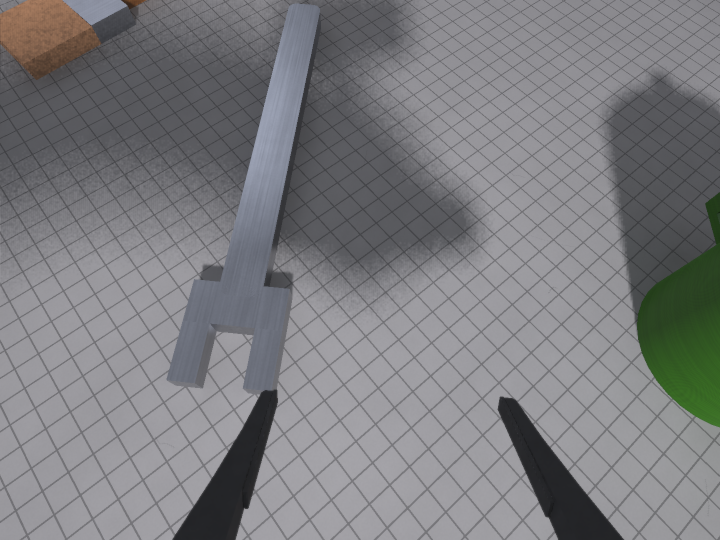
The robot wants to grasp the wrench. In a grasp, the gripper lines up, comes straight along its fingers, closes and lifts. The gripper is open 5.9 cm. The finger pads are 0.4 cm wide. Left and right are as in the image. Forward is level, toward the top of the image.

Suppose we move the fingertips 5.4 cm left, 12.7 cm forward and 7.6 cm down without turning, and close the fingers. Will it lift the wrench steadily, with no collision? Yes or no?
Yes
